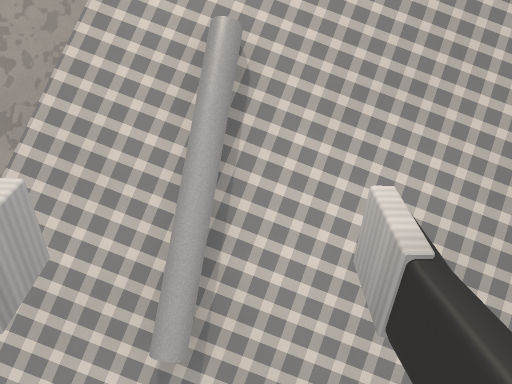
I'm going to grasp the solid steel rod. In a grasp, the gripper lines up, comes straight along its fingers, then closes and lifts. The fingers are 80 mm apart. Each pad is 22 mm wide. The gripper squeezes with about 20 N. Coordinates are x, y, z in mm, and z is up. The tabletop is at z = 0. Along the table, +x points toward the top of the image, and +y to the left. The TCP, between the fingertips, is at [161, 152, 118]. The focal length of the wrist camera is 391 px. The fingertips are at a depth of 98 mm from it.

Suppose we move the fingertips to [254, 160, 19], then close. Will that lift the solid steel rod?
No

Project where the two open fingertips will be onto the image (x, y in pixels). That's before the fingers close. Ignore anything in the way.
[132, 55] and [283, 60]

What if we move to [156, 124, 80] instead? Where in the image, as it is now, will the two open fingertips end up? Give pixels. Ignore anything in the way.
[178, 241] and [408, 244]

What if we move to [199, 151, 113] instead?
[59, 82] and [351, 90]

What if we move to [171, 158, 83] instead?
[73, 197] and [309, 202]

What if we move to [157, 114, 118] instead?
[193, 239] and [508, 244]

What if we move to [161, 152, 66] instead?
[109, 228] and [319, 232]

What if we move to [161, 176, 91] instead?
[3, 225] and [259, 229]

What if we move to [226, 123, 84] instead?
[184, 45] and [405, 52]
